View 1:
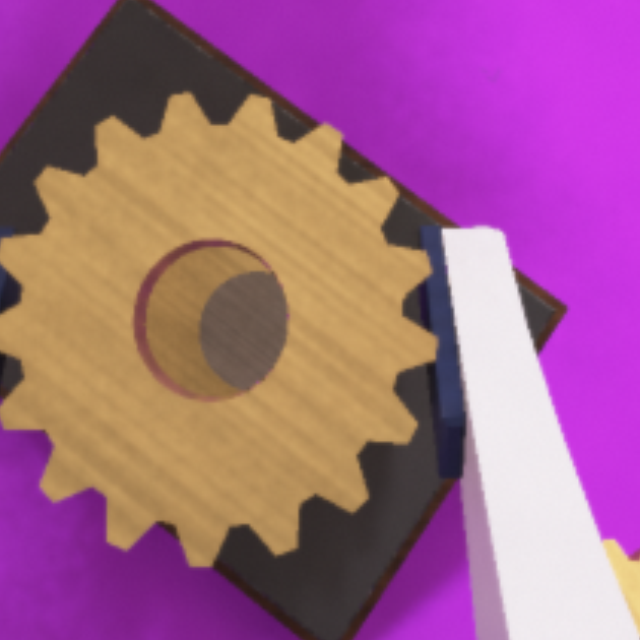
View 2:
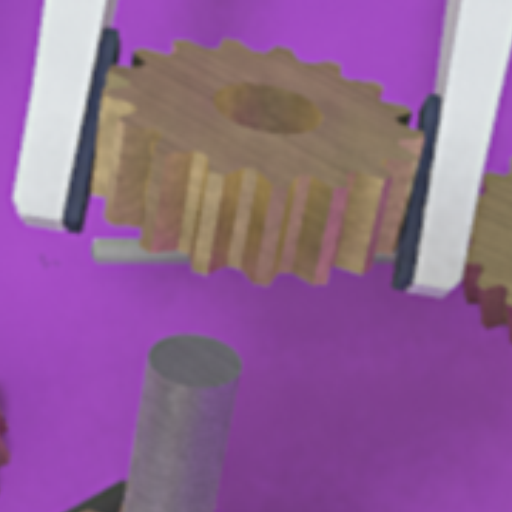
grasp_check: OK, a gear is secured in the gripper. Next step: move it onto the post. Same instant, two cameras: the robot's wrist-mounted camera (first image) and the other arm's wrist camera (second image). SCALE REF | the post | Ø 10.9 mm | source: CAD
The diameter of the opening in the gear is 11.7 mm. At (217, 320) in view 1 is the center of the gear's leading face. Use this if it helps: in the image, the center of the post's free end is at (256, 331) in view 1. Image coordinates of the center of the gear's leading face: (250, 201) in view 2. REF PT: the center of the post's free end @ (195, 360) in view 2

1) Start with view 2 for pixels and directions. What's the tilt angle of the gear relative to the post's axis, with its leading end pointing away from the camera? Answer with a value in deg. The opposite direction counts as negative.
1
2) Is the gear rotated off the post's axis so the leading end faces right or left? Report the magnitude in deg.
0°
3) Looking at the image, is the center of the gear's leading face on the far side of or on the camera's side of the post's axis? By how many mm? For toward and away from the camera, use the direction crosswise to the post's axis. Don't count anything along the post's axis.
1.0 mm to the camera's side
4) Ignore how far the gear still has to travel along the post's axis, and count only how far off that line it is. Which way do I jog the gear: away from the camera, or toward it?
away
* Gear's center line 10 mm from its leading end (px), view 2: (265, 121)
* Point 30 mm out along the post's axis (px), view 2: (235, 135)
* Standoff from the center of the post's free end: 22.8 mm
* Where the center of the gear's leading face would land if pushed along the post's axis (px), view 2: (218, 369)
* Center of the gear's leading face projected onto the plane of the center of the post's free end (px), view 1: (226, 320)
